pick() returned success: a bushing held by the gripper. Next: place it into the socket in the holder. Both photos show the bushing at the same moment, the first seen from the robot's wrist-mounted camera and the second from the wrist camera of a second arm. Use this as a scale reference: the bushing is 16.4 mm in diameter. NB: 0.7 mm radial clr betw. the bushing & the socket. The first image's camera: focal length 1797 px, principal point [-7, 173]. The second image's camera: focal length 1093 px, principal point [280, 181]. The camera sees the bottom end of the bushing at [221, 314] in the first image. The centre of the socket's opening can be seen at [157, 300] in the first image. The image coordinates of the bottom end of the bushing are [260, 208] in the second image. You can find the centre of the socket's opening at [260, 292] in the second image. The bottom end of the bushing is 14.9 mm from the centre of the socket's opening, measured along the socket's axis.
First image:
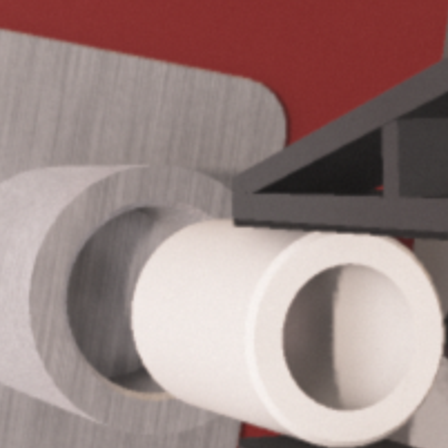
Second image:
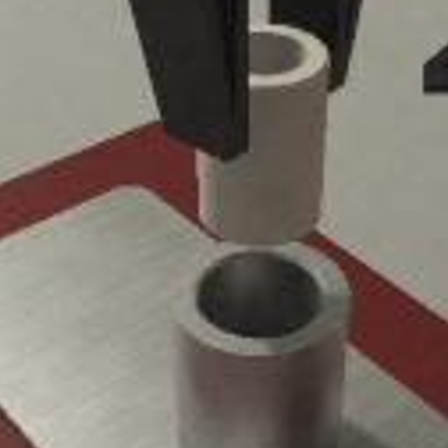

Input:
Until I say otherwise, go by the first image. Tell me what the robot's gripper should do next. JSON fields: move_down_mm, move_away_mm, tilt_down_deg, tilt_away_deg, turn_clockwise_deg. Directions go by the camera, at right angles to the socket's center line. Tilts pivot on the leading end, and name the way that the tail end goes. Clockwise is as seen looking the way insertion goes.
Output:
{"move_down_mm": -0.2, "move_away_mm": -0.1, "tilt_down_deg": 0, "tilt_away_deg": 0, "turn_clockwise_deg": 0}
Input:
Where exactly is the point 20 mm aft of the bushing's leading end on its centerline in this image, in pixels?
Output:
[327, 333]
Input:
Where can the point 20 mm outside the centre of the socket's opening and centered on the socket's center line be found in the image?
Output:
[244, 315]
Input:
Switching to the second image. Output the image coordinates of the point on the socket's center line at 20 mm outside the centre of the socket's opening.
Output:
[261, 176]
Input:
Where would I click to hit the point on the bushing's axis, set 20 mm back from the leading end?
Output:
[262, 78]
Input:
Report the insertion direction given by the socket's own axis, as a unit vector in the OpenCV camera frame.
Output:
[-0.02, 0.82, 0.58]
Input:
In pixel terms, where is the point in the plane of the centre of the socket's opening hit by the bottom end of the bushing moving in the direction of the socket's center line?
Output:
[259, 293]
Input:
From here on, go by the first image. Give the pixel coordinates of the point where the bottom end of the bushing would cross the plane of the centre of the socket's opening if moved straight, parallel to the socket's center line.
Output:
[158, 302]
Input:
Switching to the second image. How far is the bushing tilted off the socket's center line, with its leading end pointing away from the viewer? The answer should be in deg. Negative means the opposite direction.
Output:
0
